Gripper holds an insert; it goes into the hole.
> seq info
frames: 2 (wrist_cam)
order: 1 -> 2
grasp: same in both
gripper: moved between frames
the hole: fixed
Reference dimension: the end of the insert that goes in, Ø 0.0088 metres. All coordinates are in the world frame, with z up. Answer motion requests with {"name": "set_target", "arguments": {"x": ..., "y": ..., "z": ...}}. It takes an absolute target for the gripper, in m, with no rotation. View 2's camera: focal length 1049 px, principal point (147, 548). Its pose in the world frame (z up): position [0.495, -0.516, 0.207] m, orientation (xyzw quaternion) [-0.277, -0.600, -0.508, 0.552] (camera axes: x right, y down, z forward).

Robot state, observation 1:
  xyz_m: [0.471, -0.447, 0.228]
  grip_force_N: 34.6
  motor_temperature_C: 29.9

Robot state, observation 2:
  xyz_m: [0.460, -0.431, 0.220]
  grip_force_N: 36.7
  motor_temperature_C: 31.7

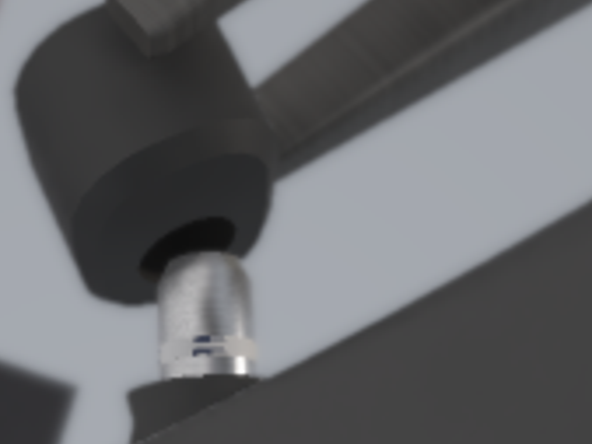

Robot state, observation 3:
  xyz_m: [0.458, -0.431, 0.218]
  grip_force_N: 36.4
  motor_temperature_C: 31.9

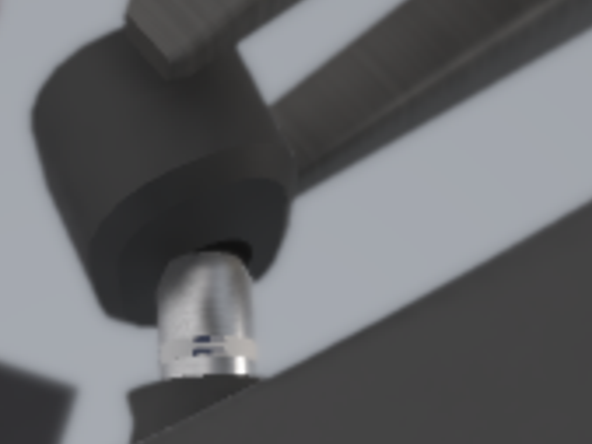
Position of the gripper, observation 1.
[0.471, -0.447, 0.228]

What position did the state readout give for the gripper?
[0.458, -0.431, 0.218]
